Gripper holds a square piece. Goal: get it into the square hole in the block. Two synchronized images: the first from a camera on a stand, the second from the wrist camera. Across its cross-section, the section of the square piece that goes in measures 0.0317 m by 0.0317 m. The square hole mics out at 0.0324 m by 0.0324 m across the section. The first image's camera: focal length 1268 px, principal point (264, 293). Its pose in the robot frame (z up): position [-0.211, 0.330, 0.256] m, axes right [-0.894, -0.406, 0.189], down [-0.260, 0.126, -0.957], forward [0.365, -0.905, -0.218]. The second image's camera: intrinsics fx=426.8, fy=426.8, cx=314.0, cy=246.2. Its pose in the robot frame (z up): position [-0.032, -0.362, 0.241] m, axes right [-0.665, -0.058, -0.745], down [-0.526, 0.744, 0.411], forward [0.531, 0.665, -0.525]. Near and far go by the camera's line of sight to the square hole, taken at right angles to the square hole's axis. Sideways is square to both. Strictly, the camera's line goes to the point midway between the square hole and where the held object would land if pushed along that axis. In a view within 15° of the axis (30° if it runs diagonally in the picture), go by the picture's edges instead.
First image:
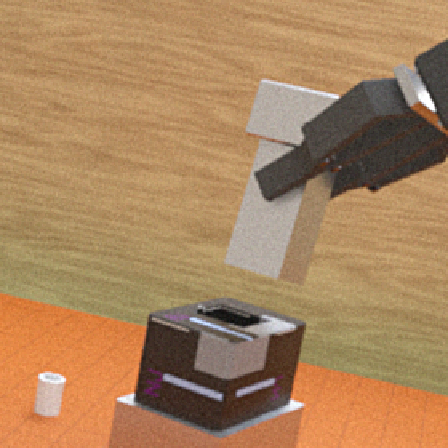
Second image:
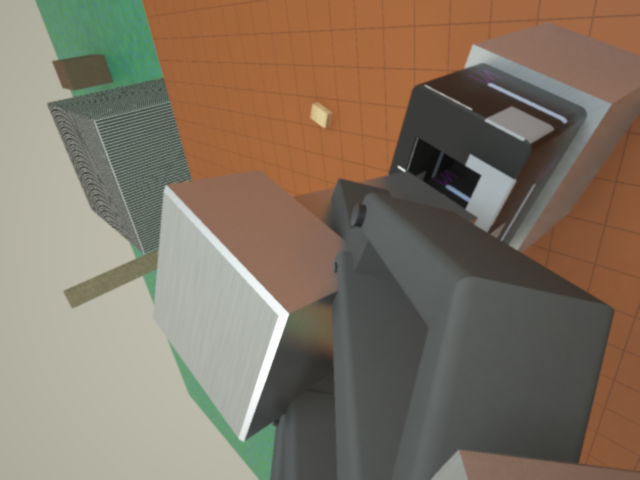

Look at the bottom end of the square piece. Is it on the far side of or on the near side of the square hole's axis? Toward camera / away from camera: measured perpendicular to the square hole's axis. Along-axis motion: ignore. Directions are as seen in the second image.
near side
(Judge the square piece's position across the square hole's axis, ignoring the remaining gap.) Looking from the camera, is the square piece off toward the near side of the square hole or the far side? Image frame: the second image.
Near side
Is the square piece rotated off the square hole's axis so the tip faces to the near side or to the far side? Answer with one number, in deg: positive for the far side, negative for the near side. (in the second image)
11.0
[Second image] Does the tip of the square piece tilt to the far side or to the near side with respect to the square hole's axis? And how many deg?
far side, 11.0 deg
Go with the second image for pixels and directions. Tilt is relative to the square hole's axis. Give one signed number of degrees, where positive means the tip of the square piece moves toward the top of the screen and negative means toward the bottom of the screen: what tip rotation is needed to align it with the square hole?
6.6
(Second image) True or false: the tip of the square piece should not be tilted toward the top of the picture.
False
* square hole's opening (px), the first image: (231, 315)
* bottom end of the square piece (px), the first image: (263, 274)
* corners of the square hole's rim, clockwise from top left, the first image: (189, 311), (221, 304), (272, 320), (242, 328)
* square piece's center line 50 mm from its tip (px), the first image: (291, 181)
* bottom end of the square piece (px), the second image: (422, 228)
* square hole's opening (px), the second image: (434, 187)
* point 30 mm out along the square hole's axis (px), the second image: (388, 213)
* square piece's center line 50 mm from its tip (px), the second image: (332, 264)
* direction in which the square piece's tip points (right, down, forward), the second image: [0.70, -0.24, 0.67]
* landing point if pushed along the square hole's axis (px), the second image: (461, 203)
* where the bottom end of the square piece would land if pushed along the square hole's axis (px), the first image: (254, 323)
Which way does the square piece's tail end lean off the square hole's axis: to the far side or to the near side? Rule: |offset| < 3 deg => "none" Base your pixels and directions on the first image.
far side
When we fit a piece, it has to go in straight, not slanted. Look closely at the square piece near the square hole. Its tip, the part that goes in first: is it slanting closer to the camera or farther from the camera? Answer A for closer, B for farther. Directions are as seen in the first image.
A
